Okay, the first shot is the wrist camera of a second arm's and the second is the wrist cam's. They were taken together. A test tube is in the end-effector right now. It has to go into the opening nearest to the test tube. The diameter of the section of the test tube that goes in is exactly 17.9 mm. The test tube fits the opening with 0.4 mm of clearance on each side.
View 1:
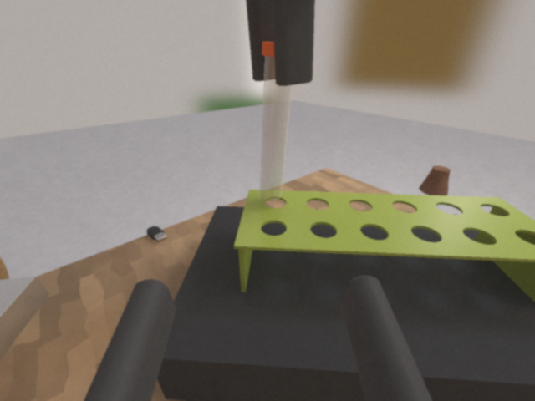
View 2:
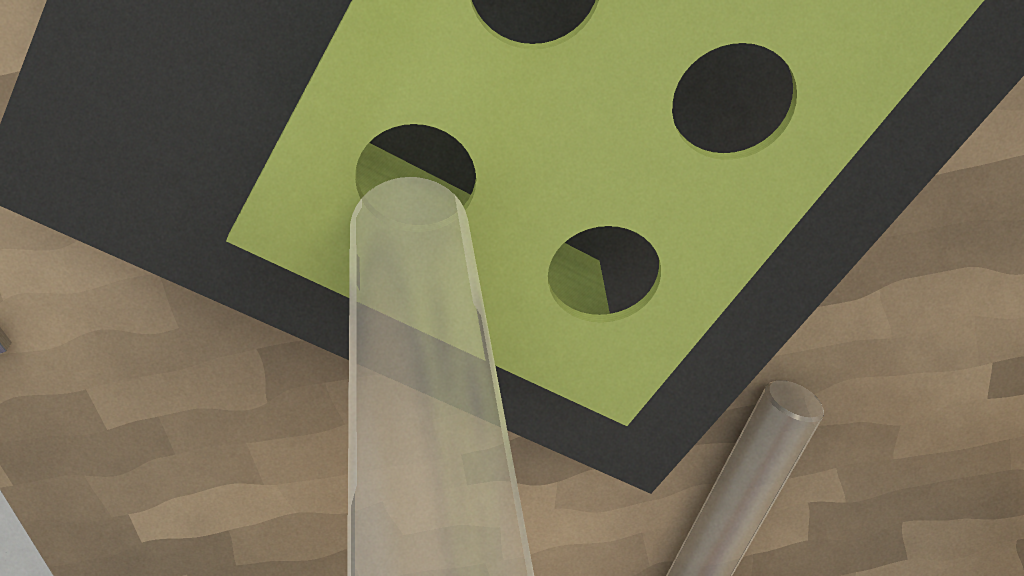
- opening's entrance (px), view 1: [275, 202]
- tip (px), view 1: [270, 195]
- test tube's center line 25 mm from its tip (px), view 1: [272, 168]
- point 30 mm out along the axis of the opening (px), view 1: [276, 169]
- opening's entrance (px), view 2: [415, 179]
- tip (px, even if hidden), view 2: [409, 227]
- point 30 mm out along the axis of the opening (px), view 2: [406, 283]
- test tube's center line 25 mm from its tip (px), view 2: [417, 318]
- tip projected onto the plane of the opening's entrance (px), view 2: [411, 205]
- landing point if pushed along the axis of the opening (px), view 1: [270, 202]

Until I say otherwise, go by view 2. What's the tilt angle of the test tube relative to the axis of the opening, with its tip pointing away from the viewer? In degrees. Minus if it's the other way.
1

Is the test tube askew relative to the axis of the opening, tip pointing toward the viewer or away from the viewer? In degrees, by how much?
1° away

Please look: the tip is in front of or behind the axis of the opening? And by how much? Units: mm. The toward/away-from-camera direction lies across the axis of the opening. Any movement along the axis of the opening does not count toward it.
4.5 mm behind

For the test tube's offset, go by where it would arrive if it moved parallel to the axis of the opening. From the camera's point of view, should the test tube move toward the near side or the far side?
Toward the near side.

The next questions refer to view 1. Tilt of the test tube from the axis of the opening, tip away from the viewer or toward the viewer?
away

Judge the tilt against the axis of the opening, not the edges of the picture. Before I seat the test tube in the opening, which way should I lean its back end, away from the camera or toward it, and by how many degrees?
Away from the camera, by 4 degrees.

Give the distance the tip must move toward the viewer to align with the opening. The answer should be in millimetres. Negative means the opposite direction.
-1.4

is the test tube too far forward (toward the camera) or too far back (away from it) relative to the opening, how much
too far forward, 1.4 mm
